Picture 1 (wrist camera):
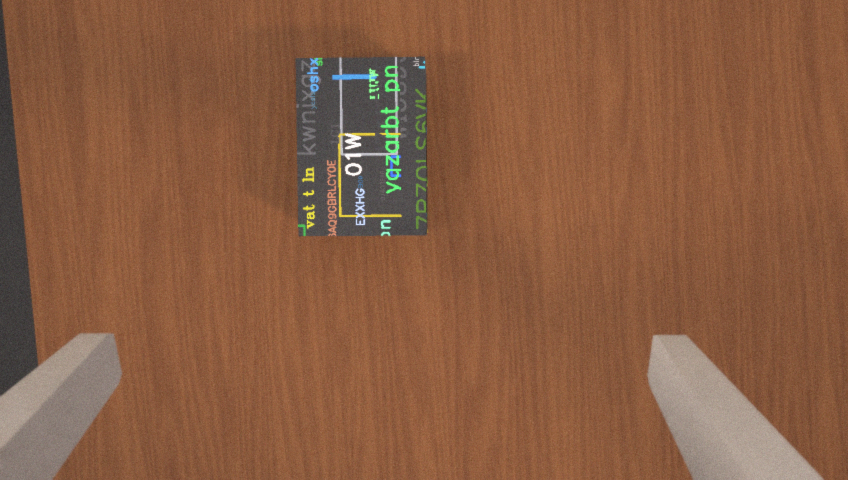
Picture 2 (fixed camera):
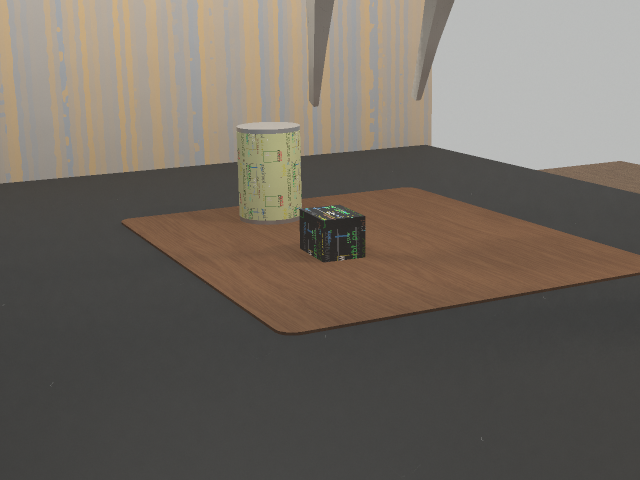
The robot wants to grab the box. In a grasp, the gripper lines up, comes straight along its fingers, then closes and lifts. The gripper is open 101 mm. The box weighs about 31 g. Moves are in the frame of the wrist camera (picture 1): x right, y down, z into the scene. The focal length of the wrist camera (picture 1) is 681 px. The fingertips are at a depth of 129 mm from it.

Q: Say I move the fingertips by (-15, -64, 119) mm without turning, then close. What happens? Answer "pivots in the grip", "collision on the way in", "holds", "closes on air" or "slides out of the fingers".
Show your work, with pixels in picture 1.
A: Open fingertips: (224, 124) and (500, 124)
Their height above the table: 36 mm
Way in: clear.
The fingers overlap it by 9 mm from their tips.
Width at the pads: 45 mm
Once gripped, the pads press on it head-on.
Weight: about 31 g
Center of mass: (367, 152)
The pads can hold that.
Answer: holds

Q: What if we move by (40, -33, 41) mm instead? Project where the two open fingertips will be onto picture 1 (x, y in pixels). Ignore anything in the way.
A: (349, 195) and (754, 195)

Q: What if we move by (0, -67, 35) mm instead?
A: (182, 52) and (601, 51)

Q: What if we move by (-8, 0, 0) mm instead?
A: (78, 353) and (609, 355)

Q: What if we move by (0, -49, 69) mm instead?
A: (223, 148) and (571, 147)

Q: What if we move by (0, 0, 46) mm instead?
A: (198, 323) and (590, 325)

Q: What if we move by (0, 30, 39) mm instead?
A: (188, 446) and (597, 449)

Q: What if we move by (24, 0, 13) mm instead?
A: (261, 343) and (748, 345)
